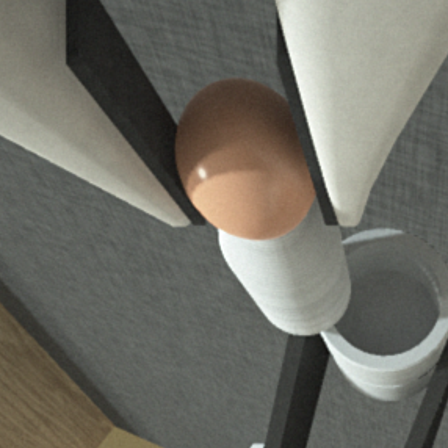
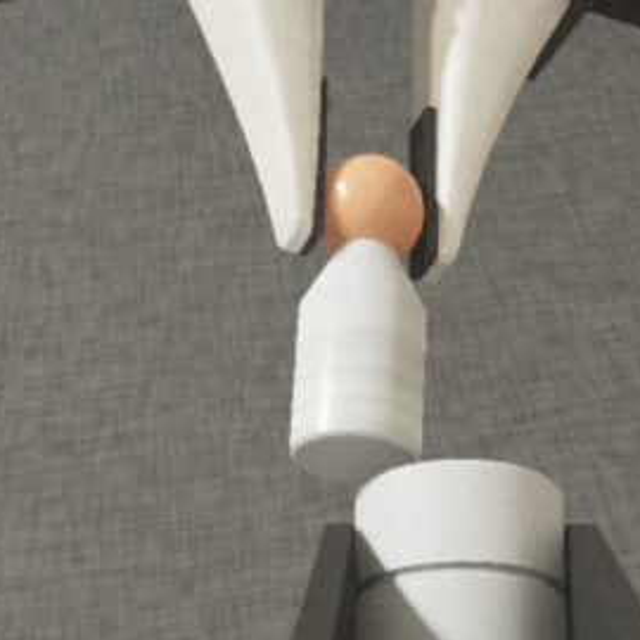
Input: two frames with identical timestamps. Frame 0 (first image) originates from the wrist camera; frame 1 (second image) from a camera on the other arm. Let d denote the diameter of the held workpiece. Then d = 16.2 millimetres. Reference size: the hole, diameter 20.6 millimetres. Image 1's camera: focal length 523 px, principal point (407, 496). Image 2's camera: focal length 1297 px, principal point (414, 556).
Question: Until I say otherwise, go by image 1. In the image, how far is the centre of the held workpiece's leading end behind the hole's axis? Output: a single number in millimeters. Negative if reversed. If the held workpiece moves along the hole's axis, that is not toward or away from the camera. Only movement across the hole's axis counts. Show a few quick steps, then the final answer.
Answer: Image 1: leading end at (304, 289), hole at (384, 298)
Image 2: leading end at (355, 459), hole at (458, 498)
Let g be the gap along the axis, d the offset away from image 1's camera, and s the offset to the right in image 1
s ≈ -13.1 mm
In image 1 it looks 3.0 mm out along the axis: 0.36 g + 0.92 d + 0.17 s = 3.0
In image 2 it looks 4.9 mm out along the axis: 0.93 g - 0.27 d - 0.24 s = 4.9
Solving: g = 3.2 mm, d = 4.4 mm
Answer: 4.4

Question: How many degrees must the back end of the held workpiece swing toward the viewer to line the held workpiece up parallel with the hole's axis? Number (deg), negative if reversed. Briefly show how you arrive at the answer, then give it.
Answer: Leading end at (304, 289)
30 mm back along its center line: (261, 192)
If it were straight, that would be at (253, 187)
The difference has a component of 7.4 px toward the viewer
At about 8.57 px/mm, that's 7.4 / 8.57 = 0.9 mm
Its back end leans asin(0.9 / 30) = 2° that way, so its leading end points away from the viewer
Answer: -2

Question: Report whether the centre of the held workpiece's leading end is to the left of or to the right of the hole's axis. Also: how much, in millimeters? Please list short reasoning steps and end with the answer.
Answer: Leading end at (304, 289), hole at (384, 298)
Gap along the axis ≈ 3.2 mm
Pushed straight in, it lands at (307, 296)
Its miss has a component of 72.7 px to the left
Scale that way ≈ 5.55 px/mm
Offset = 72.7 / 5.55 = 13.1 mm
Answer: 13.1 mm left
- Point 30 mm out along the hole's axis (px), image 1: (374, 206)
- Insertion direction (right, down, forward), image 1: [0.00, 0.00, 1.00]
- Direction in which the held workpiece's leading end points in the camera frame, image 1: [-0.03, -0.02, 1.00]
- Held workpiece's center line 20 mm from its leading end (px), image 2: (363, 315)
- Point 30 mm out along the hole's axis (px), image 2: (456, 289)
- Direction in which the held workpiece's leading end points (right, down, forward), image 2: [-0.04, 0.95, -0.31]
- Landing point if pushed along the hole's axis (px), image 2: (354, 483)
